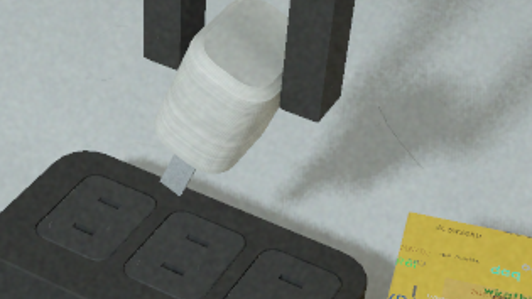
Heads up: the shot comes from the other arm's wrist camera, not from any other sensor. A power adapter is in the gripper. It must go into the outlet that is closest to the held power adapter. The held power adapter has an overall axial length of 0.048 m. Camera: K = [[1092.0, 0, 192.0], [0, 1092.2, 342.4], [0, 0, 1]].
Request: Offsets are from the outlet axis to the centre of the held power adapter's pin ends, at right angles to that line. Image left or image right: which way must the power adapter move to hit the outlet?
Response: Image right
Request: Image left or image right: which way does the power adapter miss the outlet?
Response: Image left
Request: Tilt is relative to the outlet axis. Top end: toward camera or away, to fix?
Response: away
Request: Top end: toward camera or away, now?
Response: toward
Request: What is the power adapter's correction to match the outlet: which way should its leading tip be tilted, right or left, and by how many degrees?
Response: Right, 18 degrees
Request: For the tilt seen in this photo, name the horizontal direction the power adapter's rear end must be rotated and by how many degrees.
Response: Left, 18°
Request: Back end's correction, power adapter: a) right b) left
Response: b
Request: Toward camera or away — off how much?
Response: 1.9 mm away from the camera.
